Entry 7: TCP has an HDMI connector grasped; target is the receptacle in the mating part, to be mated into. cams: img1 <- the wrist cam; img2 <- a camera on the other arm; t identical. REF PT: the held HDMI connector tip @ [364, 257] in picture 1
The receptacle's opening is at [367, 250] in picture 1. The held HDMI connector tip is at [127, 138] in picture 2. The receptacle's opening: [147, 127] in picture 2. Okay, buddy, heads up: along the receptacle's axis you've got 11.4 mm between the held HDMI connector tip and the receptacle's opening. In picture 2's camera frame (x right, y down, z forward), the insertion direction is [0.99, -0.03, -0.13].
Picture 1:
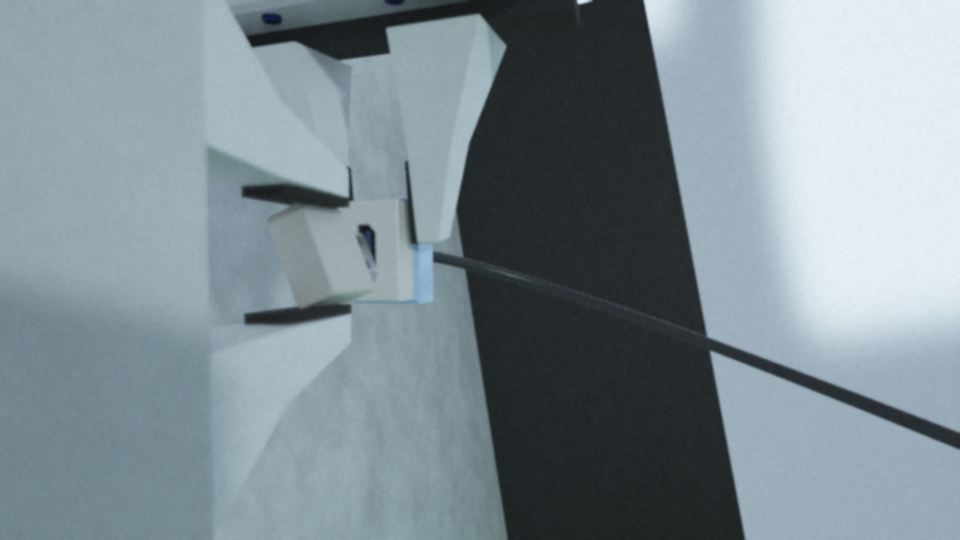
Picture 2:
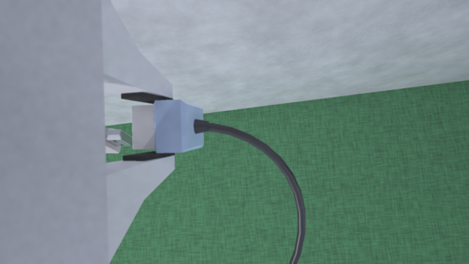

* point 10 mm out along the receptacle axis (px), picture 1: [349, 250]

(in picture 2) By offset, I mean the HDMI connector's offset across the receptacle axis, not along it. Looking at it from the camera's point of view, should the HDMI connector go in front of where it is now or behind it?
front

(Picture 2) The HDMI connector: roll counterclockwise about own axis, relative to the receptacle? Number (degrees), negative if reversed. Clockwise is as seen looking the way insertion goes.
21.8
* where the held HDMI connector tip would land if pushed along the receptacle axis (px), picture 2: [149, 138]

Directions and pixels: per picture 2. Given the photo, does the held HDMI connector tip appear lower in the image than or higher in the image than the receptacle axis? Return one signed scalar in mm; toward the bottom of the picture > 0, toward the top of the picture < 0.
5
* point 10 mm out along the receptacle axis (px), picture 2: [127, 128]
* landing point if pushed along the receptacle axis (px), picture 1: [384, 257]
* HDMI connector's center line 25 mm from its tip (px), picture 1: [306, 255]
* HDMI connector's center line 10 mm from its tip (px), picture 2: [108, 139]
